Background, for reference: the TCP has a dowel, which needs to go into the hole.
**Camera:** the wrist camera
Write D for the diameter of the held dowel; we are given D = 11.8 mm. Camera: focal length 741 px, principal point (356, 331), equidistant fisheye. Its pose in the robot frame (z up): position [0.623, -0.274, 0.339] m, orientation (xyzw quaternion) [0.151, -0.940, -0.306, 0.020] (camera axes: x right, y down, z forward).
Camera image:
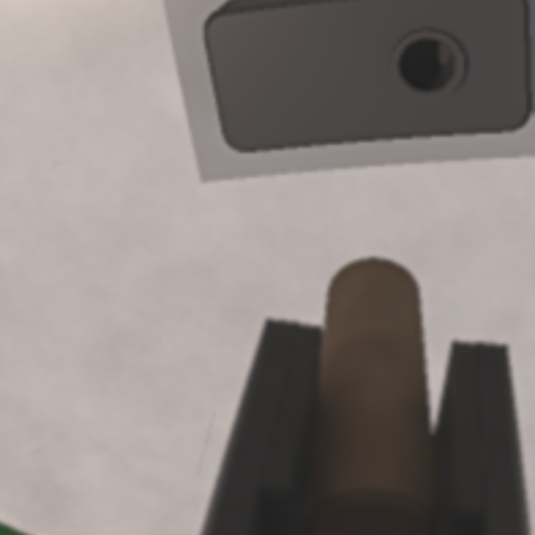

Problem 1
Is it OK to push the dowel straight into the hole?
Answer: Not yet. Shift the dowel 9.4 mm to the right and 7.3 mm toward the viewer. Then guide it straight in.

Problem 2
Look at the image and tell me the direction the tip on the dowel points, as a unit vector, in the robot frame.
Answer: [0.03, 0.01, -1.00]

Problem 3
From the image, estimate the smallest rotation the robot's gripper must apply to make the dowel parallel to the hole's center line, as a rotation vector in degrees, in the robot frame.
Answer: [-1, 2, 0]

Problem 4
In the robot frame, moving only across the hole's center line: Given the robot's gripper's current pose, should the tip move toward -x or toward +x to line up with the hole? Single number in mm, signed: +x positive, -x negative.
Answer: -6.3

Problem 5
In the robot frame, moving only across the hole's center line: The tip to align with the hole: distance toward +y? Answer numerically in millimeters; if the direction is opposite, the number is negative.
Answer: -10.1

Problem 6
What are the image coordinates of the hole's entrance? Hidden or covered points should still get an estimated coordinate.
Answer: (427, 66)

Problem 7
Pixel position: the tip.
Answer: (373, 294)

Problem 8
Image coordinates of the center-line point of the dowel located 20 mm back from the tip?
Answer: (372, 397)

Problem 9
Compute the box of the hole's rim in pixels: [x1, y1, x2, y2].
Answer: [400, 39, 455, 91]

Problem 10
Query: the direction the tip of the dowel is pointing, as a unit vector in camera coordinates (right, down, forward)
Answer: [0.02, -0.58, 0.82]

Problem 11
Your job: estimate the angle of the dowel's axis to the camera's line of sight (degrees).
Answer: 32

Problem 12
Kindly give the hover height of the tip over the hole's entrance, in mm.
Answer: 81.5

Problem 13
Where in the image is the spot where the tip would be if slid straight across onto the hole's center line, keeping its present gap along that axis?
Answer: (448, 242)

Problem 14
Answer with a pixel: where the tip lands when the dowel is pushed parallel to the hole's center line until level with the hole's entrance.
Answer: (386, 97)

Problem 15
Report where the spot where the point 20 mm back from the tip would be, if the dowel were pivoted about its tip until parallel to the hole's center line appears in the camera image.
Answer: (366, 398)
